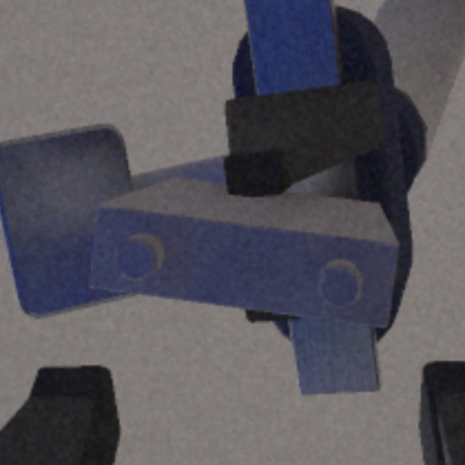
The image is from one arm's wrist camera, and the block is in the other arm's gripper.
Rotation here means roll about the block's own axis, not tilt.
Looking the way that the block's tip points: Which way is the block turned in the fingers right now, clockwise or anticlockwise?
Anticlockwise
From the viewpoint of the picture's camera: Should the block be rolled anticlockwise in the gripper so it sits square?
Yes
